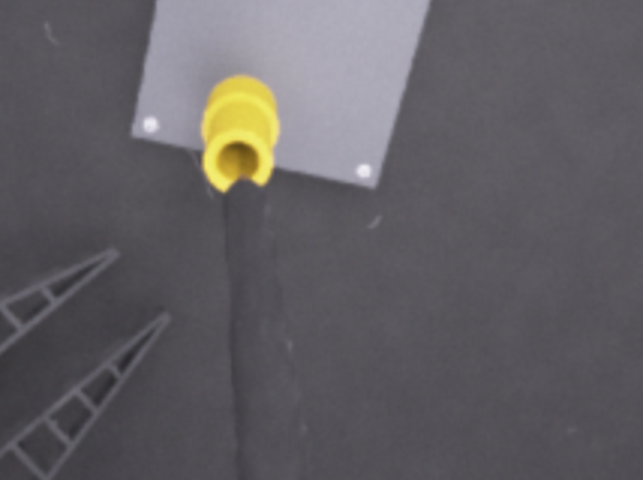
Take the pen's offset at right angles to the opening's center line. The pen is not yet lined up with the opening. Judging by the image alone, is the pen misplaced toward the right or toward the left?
Toward the right

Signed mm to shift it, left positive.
1.4 mm

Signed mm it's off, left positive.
-1.4 mm

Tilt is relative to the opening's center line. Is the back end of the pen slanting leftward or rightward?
It slants rightward.

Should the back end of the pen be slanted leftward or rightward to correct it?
It should be slanted leftward.
